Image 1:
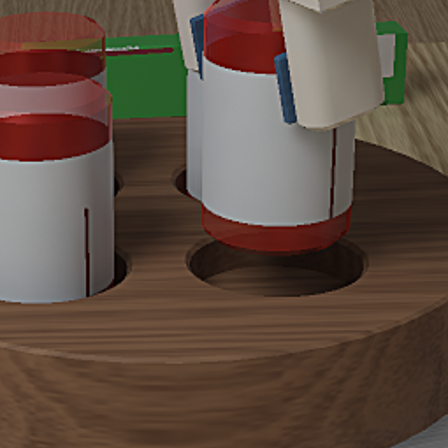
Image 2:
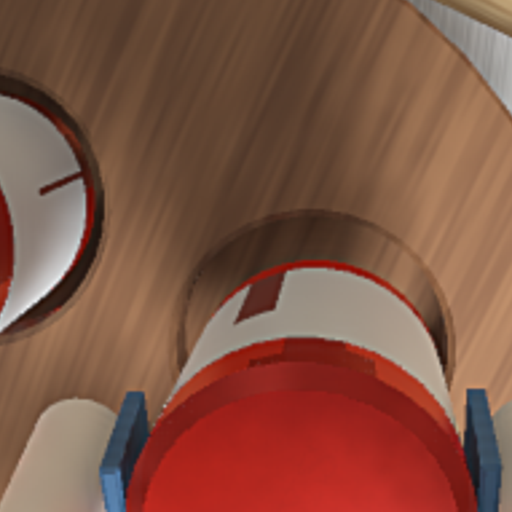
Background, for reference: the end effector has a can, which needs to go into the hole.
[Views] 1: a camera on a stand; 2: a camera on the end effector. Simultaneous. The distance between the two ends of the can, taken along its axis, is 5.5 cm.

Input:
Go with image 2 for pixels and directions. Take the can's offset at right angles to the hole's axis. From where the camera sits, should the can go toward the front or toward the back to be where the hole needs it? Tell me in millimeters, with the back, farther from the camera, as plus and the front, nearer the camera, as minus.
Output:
-1 mm
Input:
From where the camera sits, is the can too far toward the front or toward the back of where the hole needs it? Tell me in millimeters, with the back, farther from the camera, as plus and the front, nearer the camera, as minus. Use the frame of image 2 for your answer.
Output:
+1 mm
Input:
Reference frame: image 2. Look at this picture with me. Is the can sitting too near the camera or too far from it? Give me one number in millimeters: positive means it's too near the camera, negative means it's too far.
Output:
-1 mm
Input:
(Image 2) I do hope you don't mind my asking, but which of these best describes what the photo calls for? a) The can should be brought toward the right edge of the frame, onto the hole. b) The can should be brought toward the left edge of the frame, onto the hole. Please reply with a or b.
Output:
b
